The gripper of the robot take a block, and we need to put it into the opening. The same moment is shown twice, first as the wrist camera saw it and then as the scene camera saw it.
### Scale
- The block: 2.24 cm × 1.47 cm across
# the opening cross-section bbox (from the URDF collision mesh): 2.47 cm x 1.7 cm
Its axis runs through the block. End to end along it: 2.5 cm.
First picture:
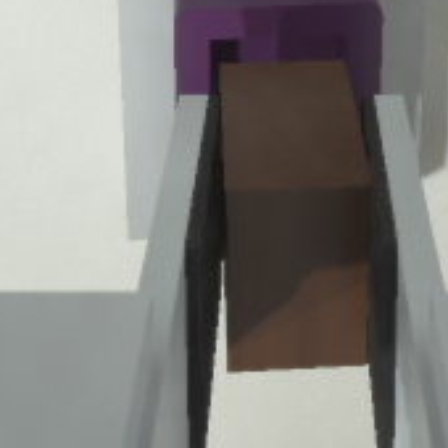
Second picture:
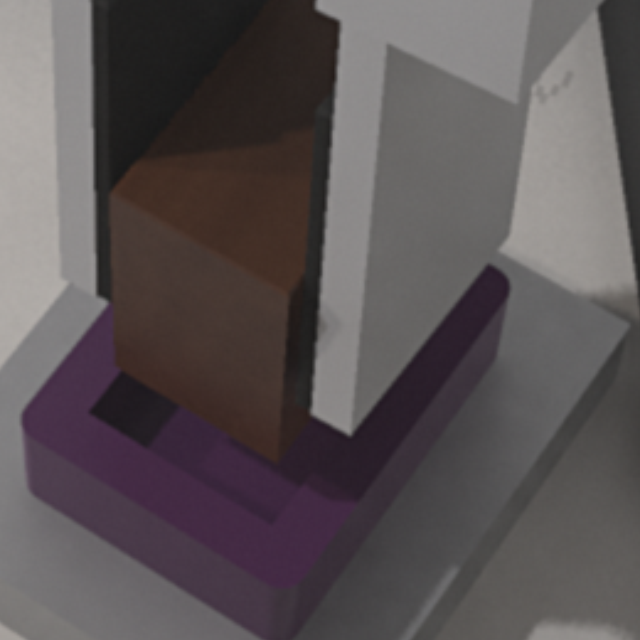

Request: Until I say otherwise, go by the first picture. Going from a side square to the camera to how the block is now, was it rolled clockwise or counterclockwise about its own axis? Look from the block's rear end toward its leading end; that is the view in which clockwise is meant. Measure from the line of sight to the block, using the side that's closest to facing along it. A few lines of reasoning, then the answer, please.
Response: Across its leading end, its midline runs from [220, 145] to [342, 140]
Square to the camera, that would run from [221, 150] to [341, 134]
So it's rolled about 6° clockwise
Final answer: Clockwise

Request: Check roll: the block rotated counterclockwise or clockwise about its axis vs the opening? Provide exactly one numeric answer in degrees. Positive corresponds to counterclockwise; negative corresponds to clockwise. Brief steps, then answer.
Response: Across its leading end, its midline runs from [220, 145] to [342, 140]
Matched to the opening, that would run from [220, 145] to [342, 140]
So it's rolled about 0°
Final answer: 0

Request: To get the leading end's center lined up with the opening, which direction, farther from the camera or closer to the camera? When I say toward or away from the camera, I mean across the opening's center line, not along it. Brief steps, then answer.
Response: The first picture: leading end at [281, 142], opening at [278, 125]
The second picture: leading end at [276, 309], opening at [267, 352]
Let g be the gap along the axis, d the offset away from the first picture's camera, and s the offset to the right in the first picture
s ≈ 0.1 mm
In the first picture it looks 2.1 mm out along the axis: 0.54 g + 0.84 d = 2.1
In the second picture it looks 3.3 mm out along the axis: 0.49 g - 0.8 d - 0.35 s = 3.3
Solving: g = 5.3 mm, d = -0.9 mm
Final answer: Farther
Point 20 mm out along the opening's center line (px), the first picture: [291, 226]
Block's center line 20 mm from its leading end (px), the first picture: [294, 250]
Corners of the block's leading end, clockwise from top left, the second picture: [276, 162], [436, 252], [277, 465], [114, 367]
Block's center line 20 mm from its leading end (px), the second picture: [285, 168]
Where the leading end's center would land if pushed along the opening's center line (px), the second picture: [274, 343]
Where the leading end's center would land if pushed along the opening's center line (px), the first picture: [278, 118]

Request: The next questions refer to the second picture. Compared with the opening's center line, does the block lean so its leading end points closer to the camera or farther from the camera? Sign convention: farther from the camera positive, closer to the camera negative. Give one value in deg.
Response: 0
